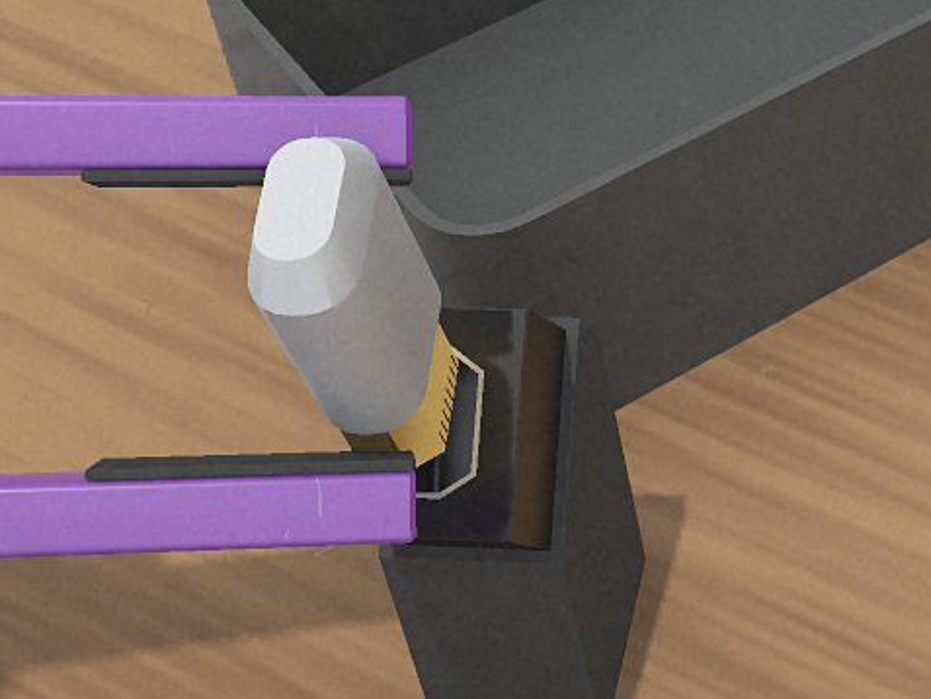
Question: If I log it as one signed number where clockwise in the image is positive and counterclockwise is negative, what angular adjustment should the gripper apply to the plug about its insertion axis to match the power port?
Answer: 2°
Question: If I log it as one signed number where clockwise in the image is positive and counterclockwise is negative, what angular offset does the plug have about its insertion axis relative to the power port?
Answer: -2°
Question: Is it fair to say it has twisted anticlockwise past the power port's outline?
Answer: Yes
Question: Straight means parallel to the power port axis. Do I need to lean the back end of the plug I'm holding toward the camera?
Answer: Yes.
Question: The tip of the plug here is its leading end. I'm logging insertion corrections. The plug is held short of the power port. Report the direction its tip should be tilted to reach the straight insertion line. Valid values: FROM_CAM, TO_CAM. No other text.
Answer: FROM_CAM
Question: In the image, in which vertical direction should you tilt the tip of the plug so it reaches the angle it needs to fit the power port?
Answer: Up
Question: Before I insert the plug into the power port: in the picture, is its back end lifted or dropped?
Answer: Lifted
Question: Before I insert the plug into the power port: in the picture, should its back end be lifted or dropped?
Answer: Dropped
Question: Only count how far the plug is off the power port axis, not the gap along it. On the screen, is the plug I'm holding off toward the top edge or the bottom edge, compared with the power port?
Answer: top
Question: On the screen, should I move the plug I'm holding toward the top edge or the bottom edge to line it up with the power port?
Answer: bottom
